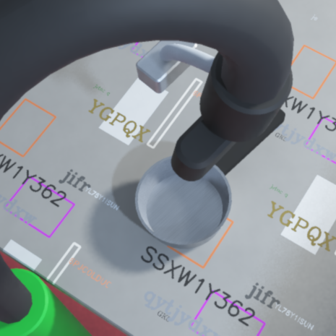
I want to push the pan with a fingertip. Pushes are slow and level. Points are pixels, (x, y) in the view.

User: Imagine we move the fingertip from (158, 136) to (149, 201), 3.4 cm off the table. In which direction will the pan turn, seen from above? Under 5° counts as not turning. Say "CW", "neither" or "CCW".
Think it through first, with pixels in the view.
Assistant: In the view, it goes mostly down.
The center of mass is at (190, 200). Projected to the push's height, it's at (189, 195).
The push's line passes left of the center of mass.
Pushing down, left of the center of mass, turns it counterclockwise.
Answer: CCW
